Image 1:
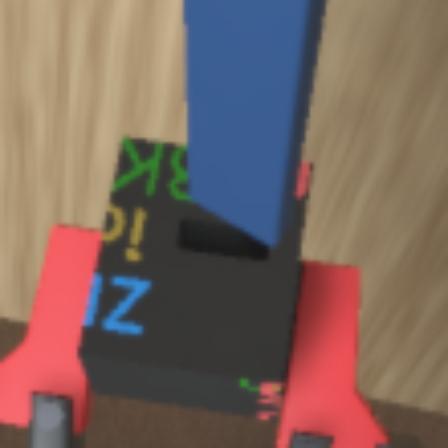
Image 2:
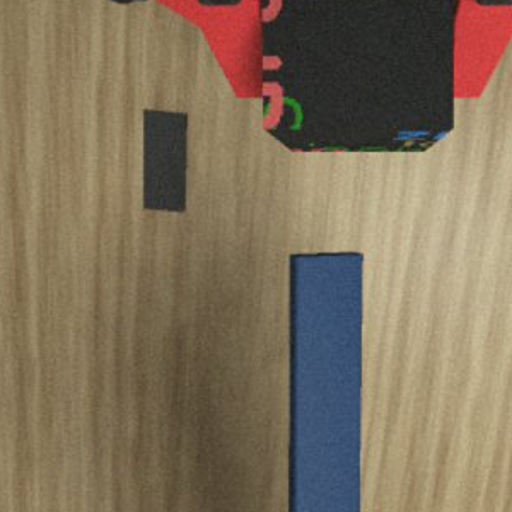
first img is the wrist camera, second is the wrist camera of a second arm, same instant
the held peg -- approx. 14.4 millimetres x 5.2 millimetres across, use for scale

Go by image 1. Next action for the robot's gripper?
Roll the held peg 24° counterclockwise, as seen from its rear end. Move the held peg 2.3 mm left and 4.5 mm away from the camera. Then slide it straight in.
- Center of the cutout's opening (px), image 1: [223, 239]
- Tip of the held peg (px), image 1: [240, 208]
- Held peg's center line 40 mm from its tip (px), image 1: [250, 48]
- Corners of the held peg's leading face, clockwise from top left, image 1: [206, 168], [294, 219], [274, 248], [186, 196]
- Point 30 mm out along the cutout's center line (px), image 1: [223, 154]
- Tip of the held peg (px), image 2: [326, 254]
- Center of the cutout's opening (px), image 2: [342, 144]
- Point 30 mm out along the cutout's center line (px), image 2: [342, 288]
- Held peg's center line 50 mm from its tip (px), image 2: [324, 493]
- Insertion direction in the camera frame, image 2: [0.00, -1.00, -0.03]
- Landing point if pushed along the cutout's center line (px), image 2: [326, 142]
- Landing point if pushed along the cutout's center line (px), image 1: [238, 266]

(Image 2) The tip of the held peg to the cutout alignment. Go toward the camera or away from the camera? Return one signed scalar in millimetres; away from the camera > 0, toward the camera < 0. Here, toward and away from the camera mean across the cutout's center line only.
4.0

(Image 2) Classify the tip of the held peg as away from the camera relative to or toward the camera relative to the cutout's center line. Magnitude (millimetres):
Toward, 4.0 mm
